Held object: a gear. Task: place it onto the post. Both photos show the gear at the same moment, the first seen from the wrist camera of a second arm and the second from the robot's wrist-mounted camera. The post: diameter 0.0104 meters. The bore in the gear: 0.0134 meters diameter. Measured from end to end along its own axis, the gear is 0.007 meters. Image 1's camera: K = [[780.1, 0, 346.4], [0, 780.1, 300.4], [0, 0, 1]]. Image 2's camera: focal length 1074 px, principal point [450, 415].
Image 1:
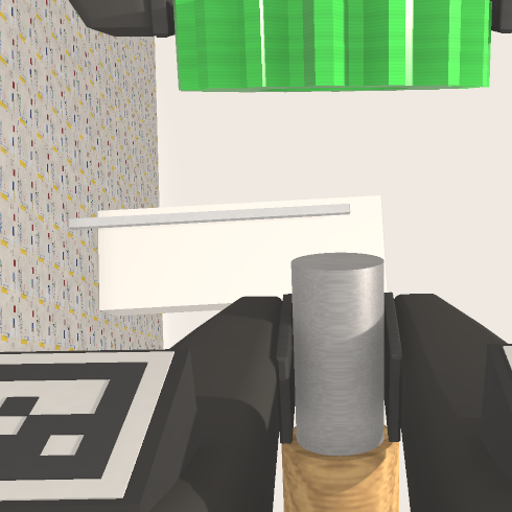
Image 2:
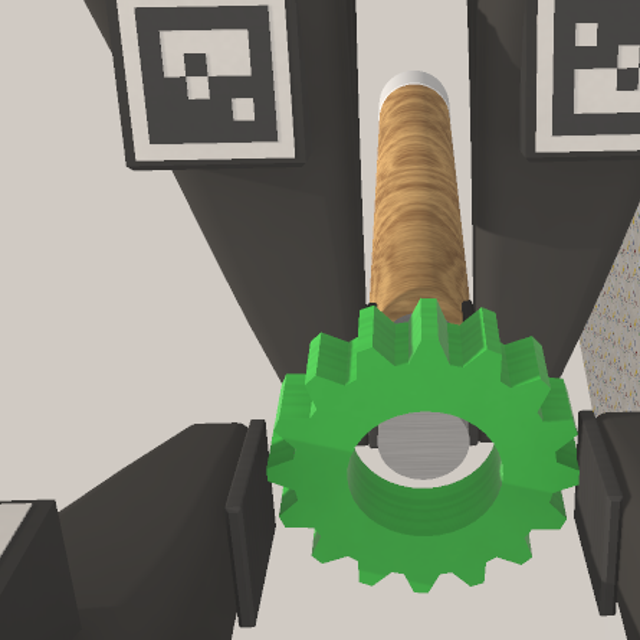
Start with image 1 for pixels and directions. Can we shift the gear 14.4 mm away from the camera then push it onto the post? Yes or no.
Yes. It's already straight, so go ahead.
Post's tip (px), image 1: [337, 261]
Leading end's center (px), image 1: [334, 89]
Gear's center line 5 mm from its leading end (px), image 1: [333, 29]
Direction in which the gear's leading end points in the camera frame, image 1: [0.01, 0.97, 0.24]
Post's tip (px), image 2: [423, 443]
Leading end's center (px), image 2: [424, 430]
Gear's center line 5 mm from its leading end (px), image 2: [424, 462]
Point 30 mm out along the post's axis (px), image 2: [429, 636]
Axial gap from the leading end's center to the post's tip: 18.3 mm
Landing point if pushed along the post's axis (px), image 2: [421, 331]
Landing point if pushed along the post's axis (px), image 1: [337, 290]
